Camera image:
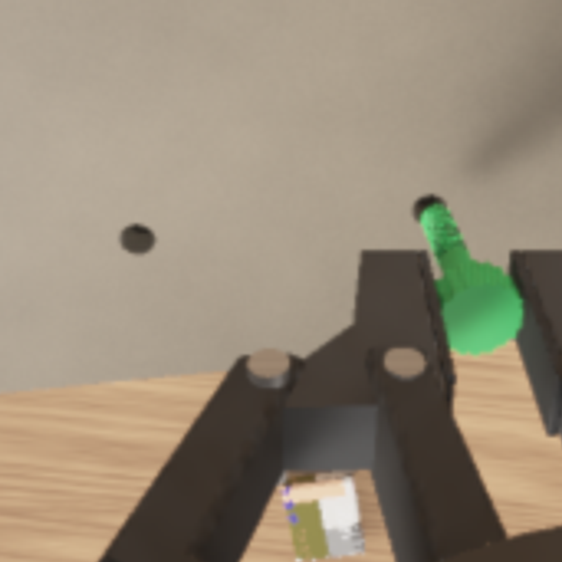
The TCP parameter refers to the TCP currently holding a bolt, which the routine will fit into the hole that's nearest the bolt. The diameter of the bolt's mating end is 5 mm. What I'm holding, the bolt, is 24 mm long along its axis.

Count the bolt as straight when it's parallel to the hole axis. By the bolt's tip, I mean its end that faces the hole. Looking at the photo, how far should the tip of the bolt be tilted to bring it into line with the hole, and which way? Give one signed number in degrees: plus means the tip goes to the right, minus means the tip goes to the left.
5°
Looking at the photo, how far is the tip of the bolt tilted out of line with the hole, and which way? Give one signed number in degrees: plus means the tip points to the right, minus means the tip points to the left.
-5°
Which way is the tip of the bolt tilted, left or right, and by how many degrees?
Left, 5 degrees
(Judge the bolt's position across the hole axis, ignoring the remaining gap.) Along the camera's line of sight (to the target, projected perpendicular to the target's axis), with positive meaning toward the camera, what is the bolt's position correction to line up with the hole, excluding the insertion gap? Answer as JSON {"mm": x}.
{"mm": -3.3}
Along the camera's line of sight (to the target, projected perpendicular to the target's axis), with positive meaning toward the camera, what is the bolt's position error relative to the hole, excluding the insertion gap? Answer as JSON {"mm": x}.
{"mm": 3.3}
